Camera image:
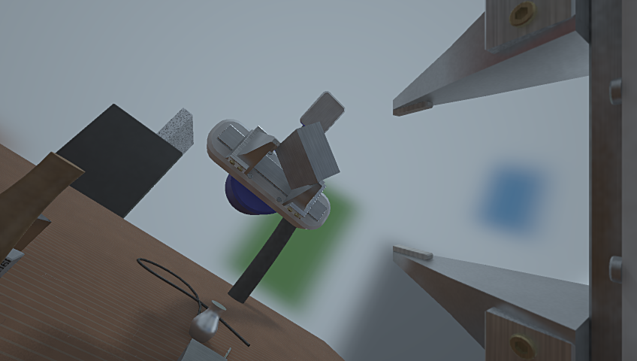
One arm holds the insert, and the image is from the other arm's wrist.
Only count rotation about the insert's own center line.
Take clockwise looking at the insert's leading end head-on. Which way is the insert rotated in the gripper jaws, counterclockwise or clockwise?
clockwise
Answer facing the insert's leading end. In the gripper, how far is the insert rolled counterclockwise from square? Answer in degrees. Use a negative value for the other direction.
-28
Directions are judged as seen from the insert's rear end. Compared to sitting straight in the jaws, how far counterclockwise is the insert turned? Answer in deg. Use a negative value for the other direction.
+28
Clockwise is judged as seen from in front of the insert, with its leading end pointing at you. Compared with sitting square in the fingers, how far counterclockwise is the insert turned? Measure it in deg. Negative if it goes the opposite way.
-28
